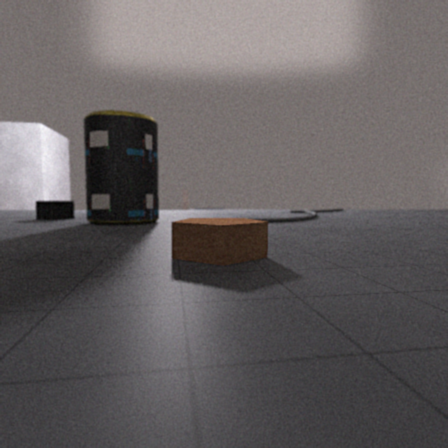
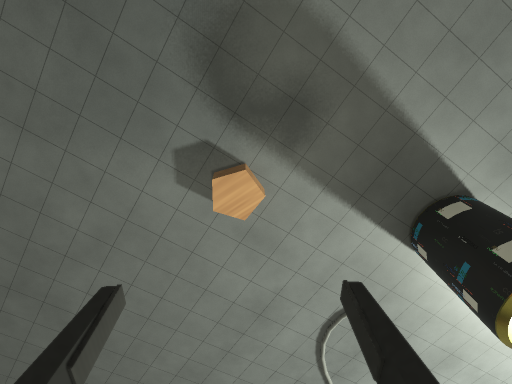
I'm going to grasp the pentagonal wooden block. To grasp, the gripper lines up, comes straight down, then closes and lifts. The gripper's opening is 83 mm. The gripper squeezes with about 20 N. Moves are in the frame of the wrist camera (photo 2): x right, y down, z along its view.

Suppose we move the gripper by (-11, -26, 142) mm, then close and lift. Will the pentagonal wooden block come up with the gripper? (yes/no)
yes

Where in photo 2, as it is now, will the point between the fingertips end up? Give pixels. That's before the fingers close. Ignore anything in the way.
(234, 205)

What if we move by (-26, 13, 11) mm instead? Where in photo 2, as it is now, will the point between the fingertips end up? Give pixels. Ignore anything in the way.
(176, 313)

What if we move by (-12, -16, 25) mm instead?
(212, 238)
